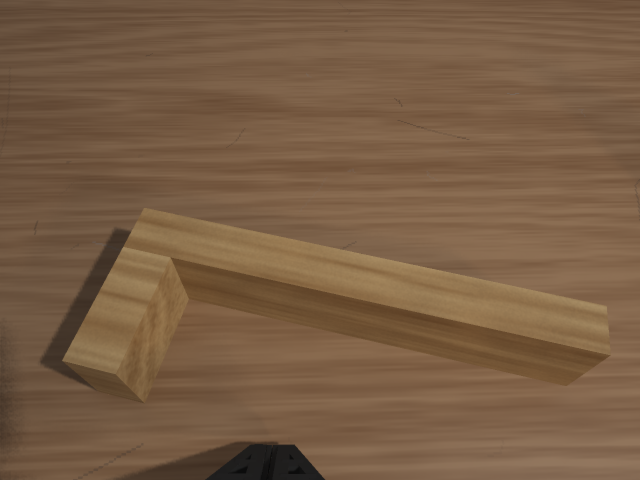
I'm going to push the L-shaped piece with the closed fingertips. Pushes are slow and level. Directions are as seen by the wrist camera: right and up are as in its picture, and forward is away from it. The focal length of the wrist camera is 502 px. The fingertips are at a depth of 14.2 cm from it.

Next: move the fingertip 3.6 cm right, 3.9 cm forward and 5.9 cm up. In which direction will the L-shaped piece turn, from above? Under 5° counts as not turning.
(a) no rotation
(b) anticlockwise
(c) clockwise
b
